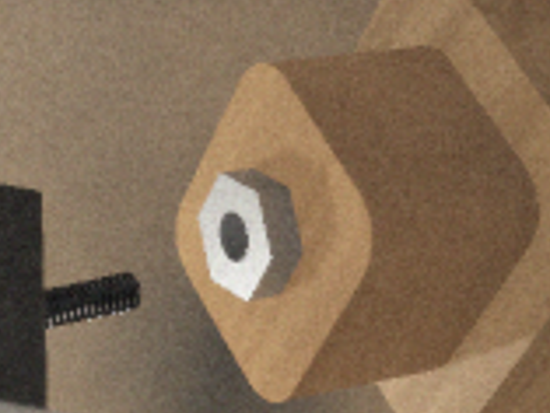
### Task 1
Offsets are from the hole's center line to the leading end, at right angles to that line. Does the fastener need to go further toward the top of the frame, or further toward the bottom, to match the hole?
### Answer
Further toward the top
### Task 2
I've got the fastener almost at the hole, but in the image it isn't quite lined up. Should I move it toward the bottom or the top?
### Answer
top
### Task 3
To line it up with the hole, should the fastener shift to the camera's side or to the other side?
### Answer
the camera's side
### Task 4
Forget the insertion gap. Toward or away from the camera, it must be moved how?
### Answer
Toward the camera
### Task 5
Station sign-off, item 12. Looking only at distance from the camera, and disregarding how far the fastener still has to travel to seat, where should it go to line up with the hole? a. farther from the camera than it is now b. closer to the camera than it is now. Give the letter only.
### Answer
b
